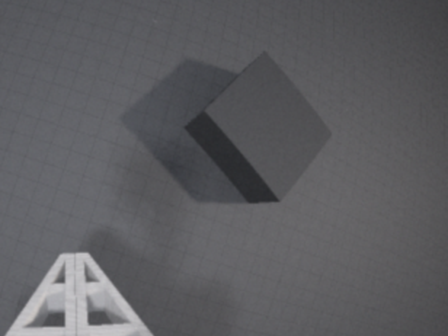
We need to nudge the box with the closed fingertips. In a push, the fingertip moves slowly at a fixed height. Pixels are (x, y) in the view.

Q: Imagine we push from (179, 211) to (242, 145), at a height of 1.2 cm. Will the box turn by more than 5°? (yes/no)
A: no
